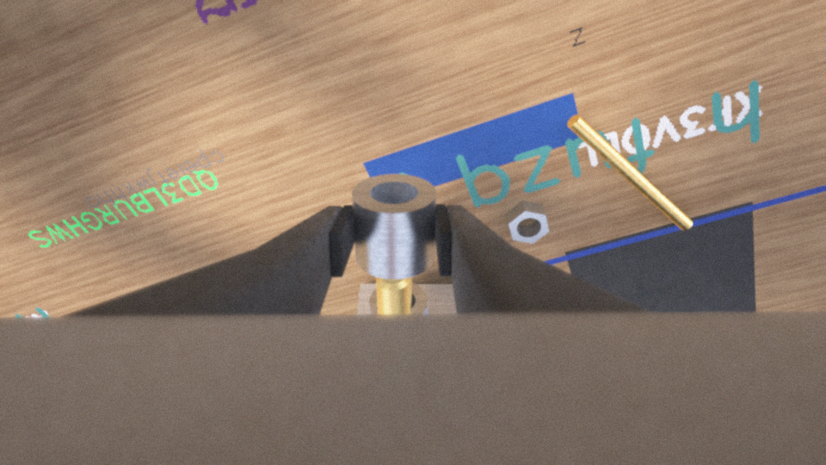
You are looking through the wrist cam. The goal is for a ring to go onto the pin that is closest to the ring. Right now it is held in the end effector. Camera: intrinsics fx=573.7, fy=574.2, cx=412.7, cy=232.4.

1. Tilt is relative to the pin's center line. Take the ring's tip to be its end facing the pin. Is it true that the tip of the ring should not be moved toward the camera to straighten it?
Yes
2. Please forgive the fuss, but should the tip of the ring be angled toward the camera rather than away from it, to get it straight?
No
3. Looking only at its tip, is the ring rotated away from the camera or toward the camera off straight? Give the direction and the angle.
Toward the camera, 6°
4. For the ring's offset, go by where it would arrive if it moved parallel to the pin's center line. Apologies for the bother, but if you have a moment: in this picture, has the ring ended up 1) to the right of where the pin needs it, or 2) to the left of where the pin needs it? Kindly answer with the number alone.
1
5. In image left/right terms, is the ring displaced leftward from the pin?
No
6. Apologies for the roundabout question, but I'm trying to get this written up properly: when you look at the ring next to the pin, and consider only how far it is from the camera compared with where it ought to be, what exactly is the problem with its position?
It's too close to the camera
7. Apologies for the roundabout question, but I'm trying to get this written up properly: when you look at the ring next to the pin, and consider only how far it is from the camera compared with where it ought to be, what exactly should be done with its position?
Move it farther from the camera
